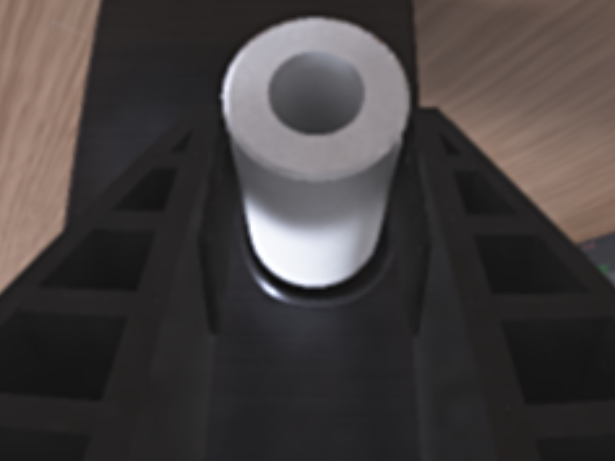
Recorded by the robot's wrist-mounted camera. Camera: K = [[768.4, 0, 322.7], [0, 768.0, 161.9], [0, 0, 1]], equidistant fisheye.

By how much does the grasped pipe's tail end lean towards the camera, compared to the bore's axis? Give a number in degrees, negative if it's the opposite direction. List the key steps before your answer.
If it were straight, the grasped pipe would be seen about 20° from end-on
It's seen about 19° from end-on
Its tail end leans 20 - 19 = 1° towards the camera, so its tip points away from the camera
Answer: 1
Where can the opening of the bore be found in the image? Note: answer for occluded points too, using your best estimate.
x=318, y=230
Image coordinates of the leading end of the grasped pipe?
x=314, y=223
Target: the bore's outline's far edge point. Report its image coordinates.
x=319, y=165
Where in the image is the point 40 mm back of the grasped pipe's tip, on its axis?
x=316, y=114
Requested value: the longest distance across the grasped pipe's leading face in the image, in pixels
127 px
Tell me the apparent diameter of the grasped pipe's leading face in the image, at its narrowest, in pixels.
119 px
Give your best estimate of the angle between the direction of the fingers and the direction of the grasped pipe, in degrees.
60°
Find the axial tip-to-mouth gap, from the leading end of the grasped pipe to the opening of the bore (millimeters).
3.7 mm
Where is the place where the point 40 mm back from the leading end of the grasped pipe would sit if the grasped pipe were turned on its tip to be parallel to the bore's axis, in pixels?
x=315, y=112
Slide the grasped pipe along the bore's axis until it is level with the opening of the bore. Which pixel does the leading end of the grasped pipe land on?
x=314, y=230
